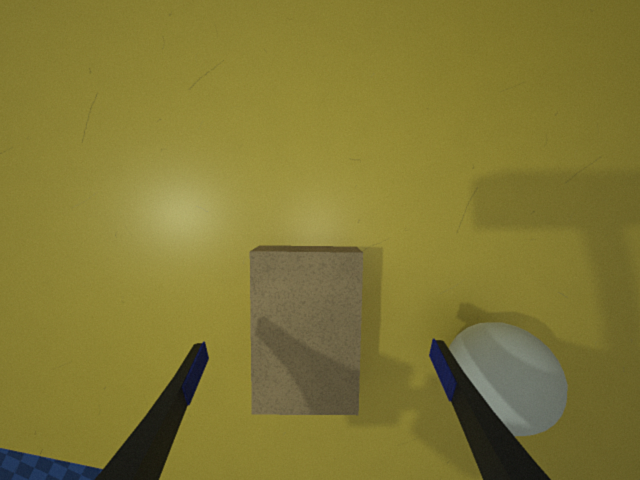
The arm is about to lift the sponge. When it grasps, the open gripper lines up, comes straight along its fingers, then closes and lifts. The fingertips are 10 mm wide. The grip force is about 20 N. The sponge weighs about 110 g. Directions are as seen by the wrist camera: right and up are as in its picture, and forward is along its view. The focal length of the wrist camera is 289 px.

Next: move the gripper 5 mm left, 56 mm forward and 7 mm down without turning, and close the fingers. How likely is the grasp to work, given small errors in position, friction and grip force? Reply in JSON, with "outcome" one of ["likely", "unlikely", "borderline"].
{"outcome": "likely"}

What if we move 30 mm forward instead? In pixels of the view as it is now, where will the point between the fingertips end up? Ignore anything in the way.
[319, 327]

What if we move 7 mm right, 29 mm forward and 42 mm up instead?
[333, 249]

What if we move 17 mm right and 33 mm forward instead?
[350, 325]

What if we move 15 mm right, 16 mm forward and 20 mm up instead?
[351, 294]
